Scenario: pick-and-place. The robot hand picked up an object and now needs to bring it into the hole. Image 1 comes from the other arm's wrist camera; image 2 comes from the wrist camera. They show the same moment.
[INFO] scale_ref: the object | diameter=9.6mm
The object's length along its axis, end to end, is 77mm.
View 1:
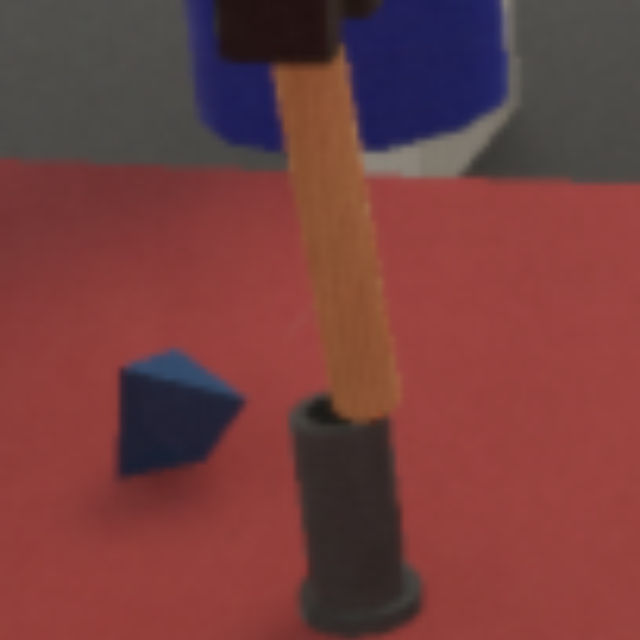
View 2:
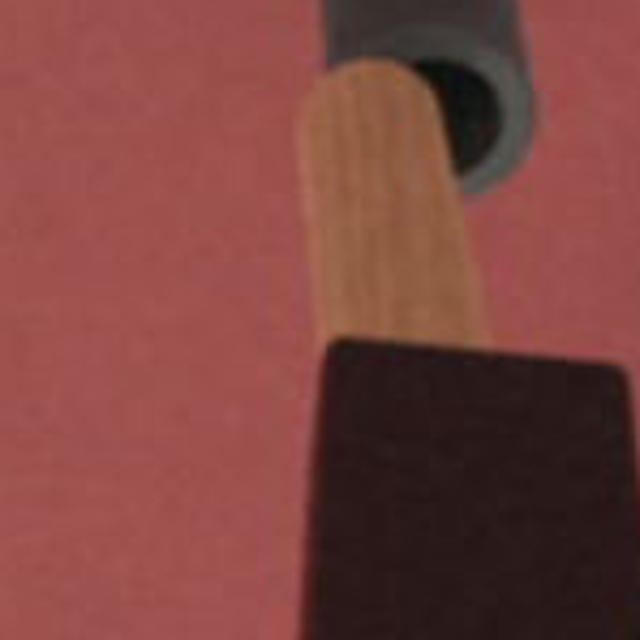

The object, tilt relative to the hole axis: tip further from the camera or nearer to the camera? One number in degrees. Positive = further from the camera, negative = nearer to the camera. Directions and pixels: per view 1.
+9.4

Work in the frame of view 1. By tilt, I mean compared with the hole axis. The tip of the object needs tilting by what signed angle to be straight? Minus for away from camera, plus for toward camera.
+9.4°

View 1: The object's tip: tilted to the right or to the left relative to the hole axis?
Right

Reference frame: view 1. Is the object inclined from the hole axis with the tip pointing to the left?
No

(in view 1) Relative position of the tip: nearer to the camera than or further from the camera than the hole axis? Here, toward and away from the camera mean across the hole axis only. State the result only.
Nearer

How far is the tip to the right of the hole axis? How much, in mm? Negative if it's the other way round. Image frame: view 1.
+4.1

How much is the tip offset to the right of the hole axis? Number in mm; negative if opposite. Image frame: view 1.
+4.1
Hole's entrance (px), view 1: x=338, y=409
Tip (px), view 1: x=367, y=405
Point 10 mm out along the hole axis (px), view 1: x=331, y=344
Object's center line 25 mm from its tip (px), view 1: x=341, y=254
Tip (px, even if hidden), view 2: x=368, y=121
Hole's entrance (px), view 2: x=432, y=120
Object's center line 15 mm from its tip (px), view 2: x=383, y=216
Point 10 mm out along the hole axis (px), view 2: x=442, y=206
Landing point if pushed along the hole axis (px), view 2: x=367, y=115
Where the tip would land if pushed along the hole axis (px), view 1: x=368, y=410

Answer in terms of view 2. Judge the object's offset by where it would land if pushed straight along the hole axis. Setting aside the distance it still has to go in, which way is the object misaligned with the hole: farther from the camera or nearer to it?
Nearer
